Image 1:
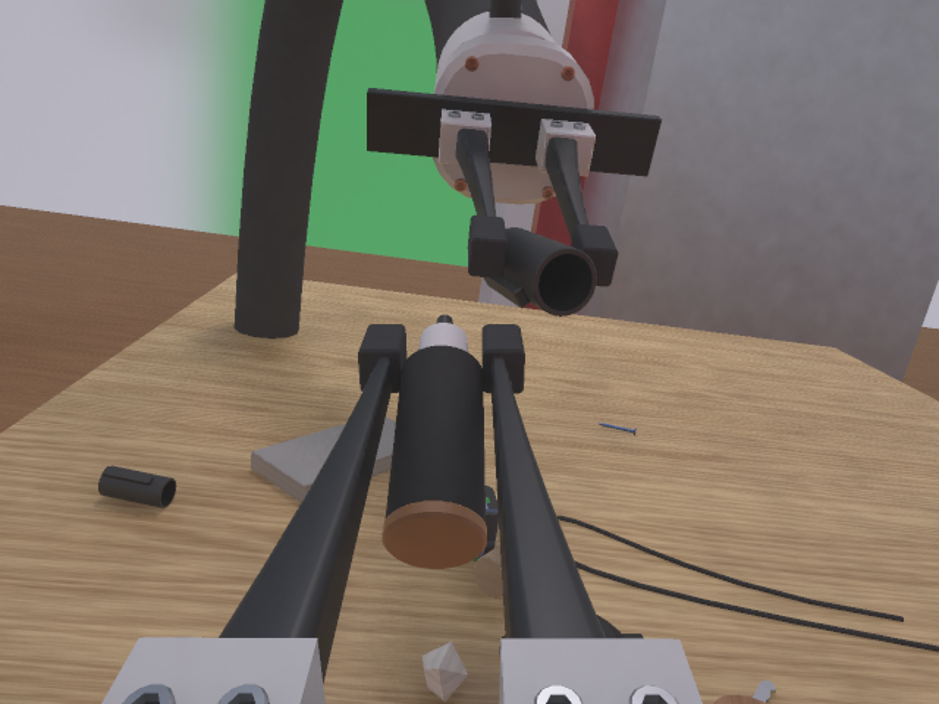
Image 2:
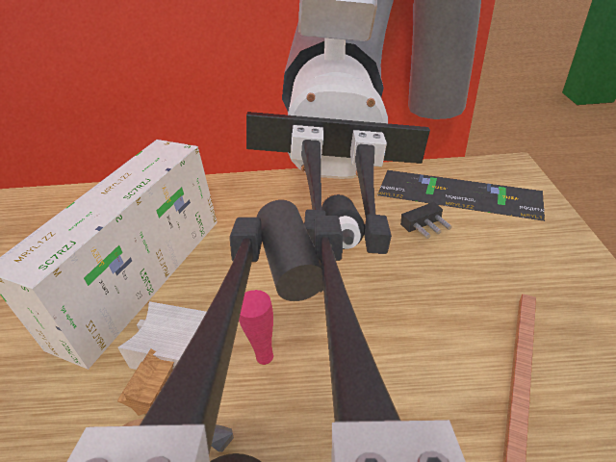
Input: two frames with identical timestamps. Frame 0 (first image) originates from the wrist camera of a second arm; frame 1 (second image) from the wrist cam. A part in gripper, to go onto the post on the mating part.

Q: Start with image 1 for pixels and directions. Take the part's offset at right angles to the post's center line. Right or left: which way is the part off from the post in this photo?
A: It's off to the right.
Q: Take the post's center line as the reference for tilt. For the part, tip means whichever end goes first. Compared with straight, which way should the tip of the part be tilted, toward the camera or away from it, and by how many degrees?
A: Away from the camera, 23°
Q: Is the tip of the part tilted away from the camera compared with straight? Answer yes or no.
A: no
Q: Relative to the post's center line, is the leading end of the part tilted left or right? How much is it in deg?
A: Right, 19°
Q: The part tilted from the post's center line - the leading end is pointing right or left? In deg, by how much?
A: Right, 19°
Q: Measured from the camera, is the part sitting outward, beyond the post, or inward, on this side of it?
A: Inward
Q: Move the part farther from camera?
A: Yes
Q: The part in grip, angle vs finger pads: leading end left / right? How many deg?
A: Right, 15°
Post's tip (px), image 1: (444, 320)
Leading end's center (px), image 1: (565, 282)
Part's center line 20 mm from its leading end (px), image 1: (531, 265)
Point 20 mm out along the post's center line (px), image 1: (447, 267)
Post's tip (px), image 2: (349, 240)
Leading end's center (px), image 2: (277, 217)
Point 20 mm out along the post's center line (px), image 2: (355, 257)
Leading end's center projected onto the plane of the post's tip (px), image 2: (278, 214)
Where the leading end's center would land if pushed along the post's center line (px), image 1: (567, 293)
